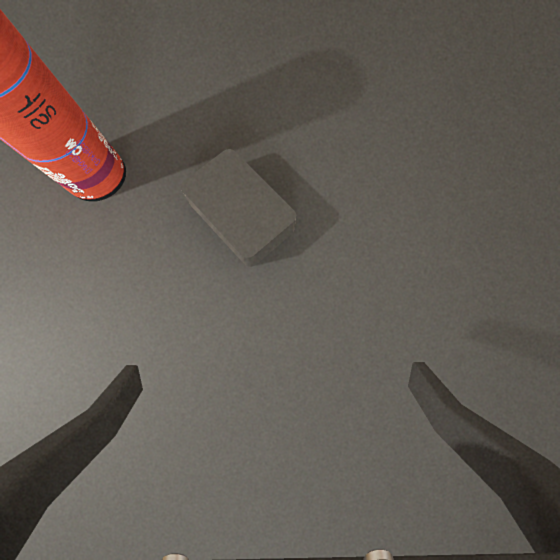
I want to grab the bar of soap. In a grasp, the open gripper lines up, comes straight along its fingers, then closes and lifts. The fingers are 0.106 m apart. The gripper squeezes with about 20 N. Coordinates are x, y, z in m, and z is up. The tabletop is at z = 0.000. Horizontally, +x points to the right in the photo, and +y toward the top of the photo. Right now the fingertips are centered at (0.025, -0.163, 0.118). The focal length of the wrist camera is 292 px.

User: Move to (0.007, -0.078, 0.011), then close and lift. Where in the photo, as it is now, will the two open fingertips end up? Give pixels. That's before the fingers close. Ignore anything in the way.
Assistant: (188, 255) and (319, 254)

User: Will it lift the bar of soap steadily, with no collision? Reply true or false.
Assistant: false
